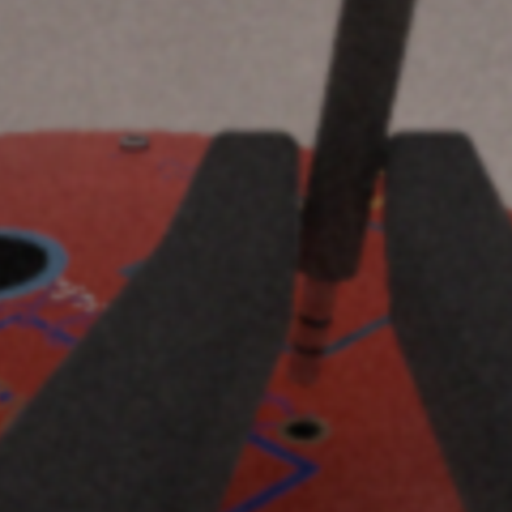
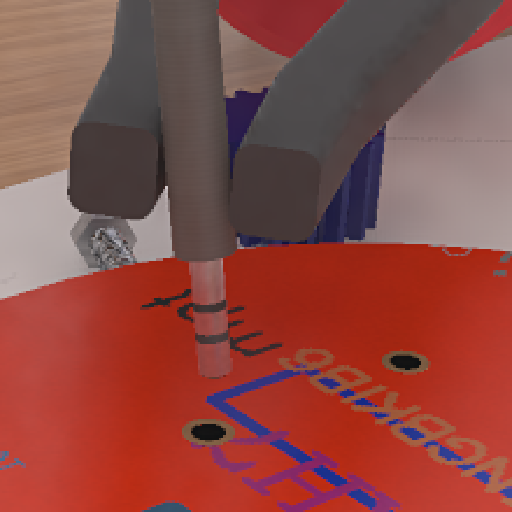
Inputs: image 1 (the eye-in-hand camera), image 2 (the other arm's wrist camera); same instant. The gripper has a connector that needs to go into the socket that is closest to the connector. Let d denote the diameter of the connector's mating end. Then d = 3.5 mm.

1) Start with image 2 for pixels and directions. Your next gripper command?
Swing the connector's rear end 9° right and 6° toward the camera, pivoting on its tip. Move the connector 0.6 mm toward the camera. Then push it straight in.

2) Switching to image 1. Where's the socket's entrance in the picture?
(303,430)

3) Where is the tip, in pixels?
(301,380)

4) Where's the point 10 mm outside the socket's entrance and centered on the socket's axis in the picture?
(304,348)

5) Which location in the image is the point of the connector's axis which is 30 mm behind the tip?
(355,118)

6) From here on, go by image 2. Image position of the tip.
(215,375)

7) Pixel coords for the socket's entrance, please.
(208,432)

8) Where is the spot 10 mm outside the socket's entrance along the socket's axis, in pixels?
(215,348)

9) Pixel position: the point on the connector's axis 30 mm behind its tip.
(192,104)

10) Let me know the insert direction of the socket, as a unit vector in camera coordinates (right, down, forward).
[-0.13, 0.95, 0.30]

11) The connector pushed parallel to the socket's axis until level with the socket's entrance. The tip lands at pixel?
(211,429)

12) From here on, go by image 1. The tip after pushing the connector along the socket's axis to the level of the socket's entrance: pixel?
(301,433)

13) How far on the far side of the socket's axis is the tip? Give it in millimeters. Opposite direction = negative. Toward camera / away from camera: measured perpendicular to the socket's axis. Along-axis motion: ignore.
-0.7

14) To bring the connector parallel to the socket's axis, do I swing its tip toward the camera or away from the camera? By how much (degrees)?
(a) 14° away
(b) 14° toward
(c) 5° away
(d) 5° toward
d

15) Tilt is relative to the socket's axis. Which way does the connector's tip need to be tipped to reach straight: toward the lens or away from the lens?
Toward the lens, by 5°.
